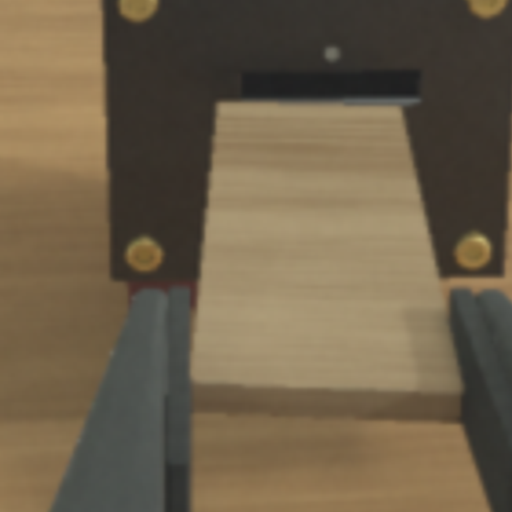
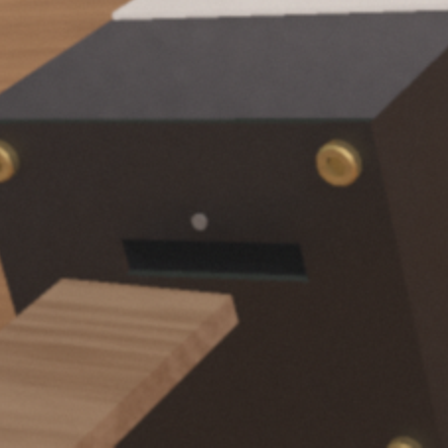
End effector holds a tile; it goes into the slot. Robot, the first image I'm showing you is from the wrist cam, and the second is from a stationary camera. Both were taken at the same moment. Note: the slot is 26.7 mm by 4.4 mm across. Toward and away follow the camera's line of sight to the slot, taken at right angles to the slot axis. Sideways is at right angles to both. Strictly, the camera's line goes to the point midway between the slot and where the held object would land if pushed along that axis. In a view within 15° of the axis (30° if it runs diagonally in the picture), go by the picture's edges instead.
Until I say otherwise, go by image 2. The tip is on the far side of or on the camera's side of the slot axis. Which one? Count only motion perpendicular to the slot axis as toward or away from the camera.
far side
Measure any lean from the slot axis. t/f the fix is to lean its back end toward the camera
true
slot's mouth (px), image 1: [331, 87]
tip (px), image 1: [308, 115]
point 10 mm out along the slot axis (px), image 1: [338, 113]
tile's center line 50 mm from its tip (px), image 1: [320, 312]
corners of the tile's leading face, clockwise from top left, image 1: [218, 101], [400, 106], [398, 130], [218, 124]
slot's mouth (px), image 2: [210, 259]
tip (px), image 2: [149, 299]
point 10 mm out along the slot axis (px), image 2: [166, 300]
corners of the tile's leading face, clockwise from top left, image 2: [63, 278], [231, 294], [238, 321], [70, 303]
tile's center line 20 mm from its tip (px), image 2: [42, 395]
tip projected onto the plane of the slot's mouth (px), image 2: [184, 265]
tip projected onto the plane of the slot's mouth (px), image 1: [303, 94]
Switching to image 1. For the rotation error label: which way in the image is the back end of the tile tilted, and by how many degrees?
Left, 3.8°
